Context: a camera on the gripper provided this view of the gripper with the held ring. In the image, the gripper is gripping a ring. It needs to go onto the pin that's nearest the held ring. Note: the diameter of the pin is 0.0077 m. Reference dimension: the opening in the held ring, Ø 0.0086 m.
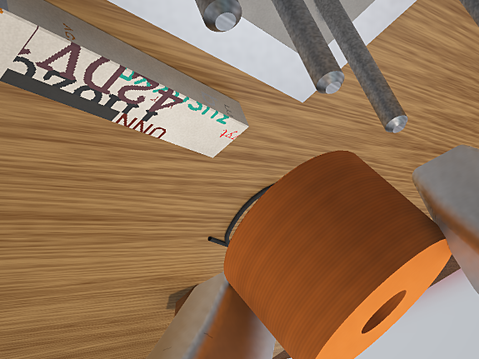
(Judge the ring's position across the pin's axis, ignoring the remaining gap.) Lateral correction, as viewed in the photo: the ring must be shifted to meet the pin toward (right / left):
Right
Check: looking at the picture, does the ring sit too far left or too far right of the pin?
Too far left
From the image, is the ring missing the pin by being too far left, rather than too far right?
Yes
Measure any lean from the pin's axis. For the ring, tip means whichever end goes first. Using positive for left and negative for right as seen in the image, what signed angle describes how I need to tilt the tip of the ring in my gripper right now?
-20°
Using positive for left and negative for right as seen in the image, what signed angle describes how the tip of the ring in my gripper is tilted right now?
20°
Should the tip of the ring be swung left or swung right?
It should be swung right.
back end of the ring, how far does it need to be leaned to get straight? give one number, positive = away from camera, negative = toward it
+2°
